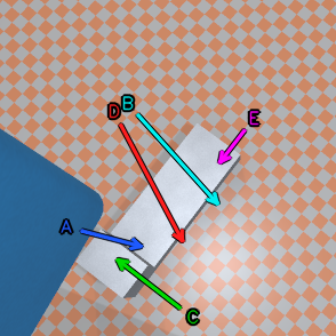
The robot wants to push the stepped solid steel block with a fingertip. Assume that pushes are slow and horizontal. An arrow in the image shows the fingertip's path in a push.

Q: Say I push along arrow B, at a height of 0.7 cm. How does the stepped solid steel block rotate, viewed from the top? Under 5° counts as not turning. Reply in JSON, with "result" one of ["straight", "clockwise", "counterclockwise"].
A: {"result": "clockwise"}
